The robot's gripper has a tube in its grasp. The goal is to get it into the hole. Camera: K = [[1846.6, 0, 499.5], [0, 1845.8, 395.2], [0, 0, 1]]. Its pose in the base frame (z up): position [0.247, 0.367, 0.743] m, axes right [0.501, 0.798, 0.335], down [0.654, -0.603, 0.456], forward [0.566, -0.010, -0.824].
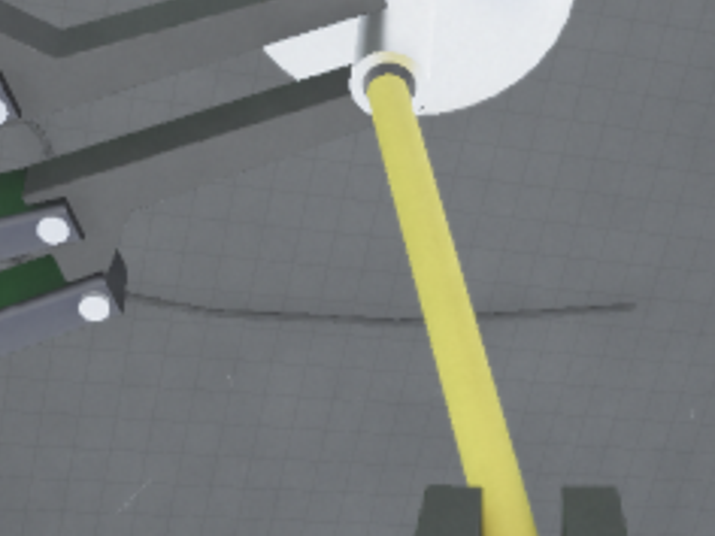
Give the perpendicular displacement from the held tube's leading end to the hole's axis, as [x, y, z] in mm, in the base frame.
[0.1, 0.1, 0.1]
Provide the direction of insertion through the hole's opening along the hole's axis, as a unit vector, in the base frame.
[0.00, 0.40, -0.92]
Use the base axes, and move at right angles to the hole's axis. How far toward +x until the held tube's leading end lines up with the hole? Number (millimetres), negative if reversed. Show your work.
Move to the right ≈ 0.2 mm, along [0.61, 0.73, 0.32]
Move away from the viewer ≈ 0.0 mm, along [0.79, -0.56, -0.24]
x: 0.2 × 0.61 + 0.0 × 0.79 = 0.1 mm
Answer: 0.1
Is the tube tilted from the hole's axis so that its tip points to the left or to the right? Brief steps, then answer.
Tip at (387, 92)
50 mm back along its center line: (448, 314)
If it were straight, that would be at (362, 317)
The difference has a component of 85.0 px to the right
At about 8.4 px/mm, that's 85.0 / 8.4 = 10.1 mm
Its rear end leans asin(10.1 / 50) = 12° that way, so its tip points to the left
Answer: Left
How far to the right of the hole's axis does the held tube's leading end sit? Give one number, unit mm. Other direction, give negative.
-0.2
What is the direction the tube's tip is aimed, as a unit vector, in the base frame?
[-0.11, 0.23, -0.97]
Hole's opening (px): (389, 85)
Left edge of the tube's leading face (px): (367, 92)
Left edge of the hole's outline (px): (362, 82)
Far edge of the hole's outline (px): (386, 108)
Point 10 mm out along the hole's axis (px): (385, 125)
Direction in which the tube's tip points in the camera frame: [-0.19, -0.65, 0.73]
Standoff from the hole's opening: 1.8 mm
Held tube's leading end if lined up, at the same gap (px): (388, 92)
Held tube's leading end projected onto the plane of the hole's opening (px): (388, 85)
